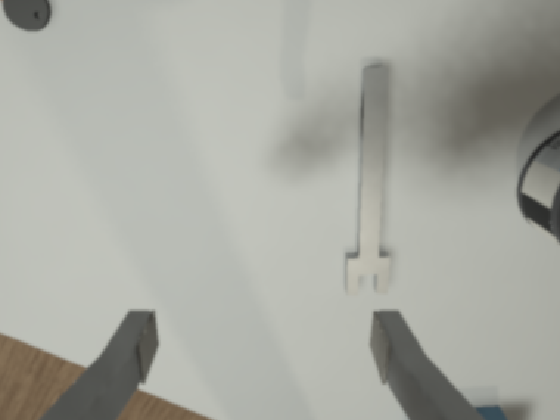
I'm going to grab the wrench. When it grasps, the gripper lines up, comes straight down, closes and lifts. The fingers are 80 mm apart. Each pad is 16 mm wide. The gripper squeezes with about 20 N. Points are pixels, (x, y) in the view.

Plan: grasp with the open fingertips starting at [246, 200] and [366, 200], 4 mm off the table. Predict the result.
A finger hits the wrench on the way in.
